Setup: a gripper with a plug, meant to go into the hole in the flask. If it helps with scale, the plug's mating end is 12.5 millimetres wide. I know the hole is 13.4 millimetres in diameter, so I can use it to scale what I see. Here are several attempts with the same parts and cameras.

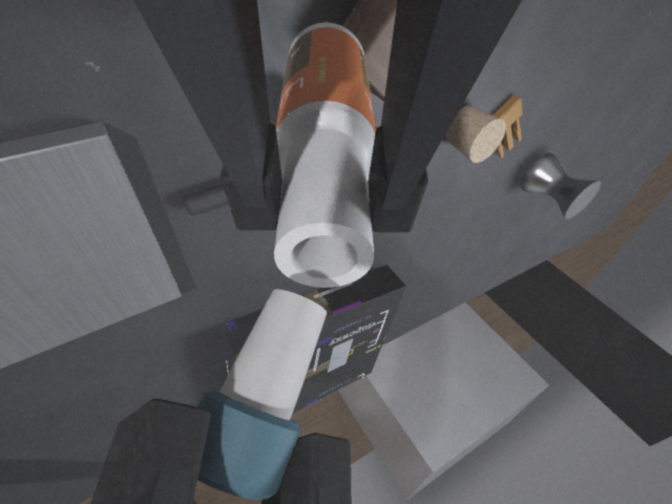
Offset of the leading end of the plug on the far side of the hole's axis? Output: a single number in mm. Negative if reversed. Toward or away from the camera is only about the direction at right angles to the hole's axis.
2.3

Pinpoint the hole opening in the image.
(324, 258)

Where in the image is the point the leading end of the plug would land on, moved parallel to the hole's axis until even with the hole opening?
(302, 264)

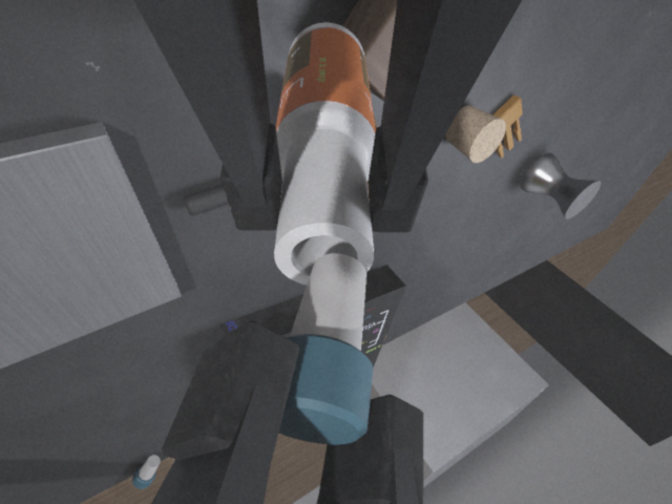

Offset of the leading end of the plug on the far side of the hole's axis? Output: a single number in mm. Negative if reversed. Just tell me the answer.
3.0

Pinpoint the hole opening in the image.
(324, 258)

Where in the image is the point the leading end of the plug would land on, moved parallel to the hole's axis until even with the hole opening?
(339, 267)

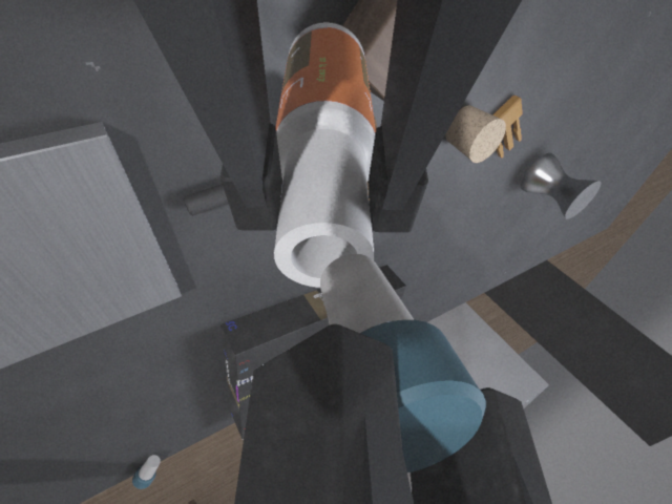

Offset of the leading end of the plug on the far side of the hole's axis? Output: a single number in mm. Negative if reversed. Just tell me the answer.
-3.1

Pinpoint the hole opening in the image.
(324, 258)

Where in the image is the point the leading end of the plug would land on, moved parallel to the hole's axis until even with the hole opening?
(348, 247)

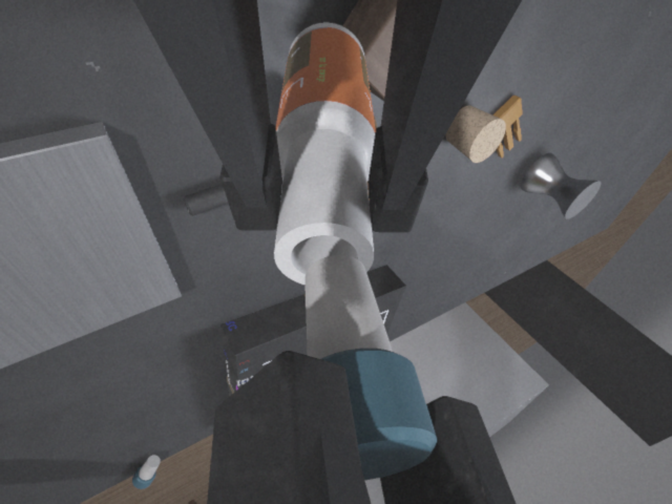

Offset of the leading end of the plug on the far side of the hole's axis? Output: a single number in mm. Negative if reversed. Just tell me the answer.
-3.9

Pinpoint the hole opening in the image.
(324, 258)

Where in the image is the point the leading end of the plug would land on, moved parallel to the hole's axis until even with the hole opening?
(335, 245)
